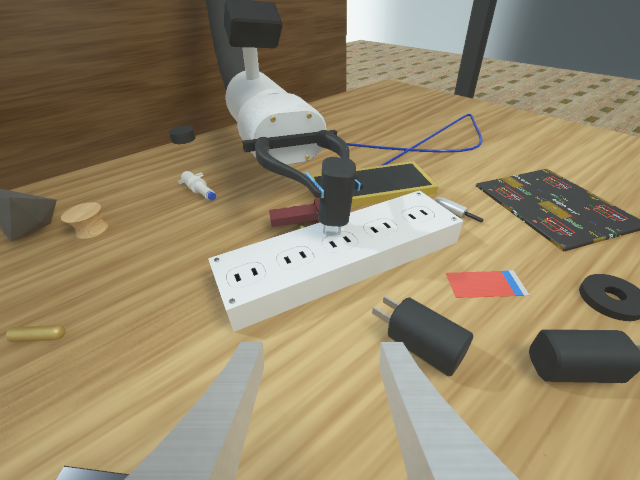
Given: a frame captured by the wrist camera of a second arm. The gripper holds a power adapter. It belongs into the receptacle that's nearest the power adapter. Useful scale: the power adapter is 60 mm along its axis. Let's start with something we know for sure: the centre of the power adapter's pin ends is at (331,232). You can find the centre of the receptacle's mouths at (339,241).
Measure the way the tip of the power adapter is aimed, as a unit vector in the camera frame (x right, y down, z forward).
[-0.07, 0.75, 0.66]
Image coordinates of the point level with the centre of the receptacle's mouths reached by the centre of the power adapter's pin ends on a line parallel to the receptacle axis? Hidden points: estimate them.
(331,232)
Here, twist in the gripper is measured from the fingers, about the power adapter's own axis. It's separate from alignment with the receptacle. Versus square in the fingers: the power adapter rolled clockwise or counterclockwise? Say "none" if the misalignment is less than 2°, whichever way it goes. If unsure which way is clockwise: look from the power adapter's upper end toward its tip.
clockwise
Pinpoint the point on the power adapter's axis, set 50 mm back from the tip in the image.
(337,178)
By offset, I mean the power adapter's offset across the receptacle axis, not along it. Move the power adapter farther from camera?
No
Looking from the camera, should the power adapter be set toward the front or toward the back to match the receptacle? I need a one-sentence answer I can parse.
It should be set toward the front.
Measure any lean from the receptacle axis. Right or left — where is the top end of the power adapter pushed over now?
It is pushed over to the right.
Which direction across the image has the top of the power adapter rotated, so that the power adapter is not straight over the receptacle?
Right
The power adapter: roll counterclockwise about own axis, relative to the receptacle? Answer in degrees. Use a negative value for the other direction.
-28
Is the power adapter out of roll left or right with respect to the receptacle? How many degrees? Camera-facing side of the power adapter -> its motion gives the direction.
left, 28°
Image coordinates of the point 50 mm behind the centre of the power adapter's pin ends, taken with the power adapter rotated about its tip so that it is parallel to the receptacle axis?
(330,177)
